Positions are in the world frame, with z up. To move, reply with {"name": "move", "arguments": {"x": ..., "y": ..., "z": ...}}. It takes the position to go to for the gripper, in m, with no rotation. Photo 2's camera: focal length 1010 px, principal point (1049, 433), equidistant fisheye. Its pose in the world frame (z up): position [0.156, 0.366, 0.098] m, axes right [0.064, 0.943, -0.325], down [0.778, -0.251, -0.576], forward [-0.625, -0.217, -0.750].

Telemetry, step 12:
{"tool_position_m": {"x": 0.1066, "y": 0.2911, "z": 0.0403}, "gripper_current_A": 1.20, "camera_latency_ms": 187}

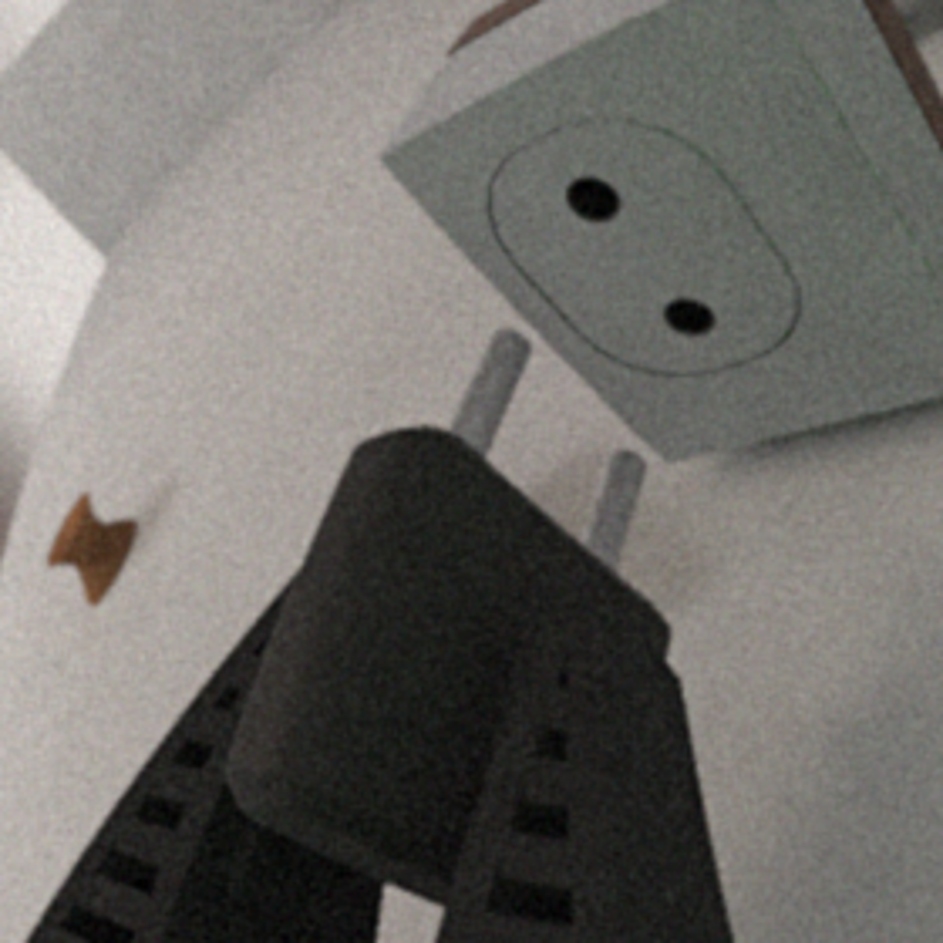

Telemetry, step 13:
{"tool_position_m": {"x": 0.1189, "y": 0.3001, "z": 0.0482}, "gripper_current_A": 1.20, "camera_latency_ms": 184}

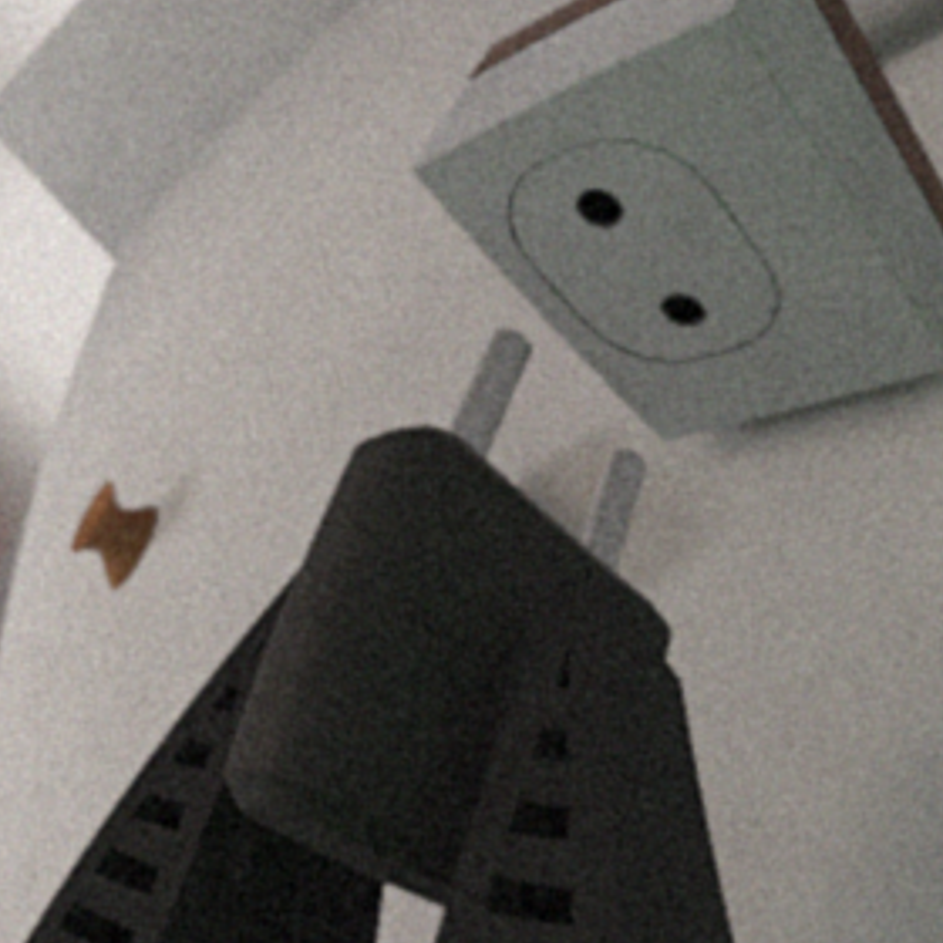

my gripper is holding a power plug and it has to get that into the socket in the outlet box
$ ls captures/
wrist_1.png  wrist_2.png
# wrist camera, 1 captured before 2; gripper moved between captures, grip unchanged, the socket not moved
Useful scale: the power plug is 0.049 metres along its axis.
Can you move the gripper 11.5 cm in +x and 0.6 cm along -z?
{"name": "move", "arguments": {"x": 0.2339, "y": 0.3001, "z": 0.0422}}
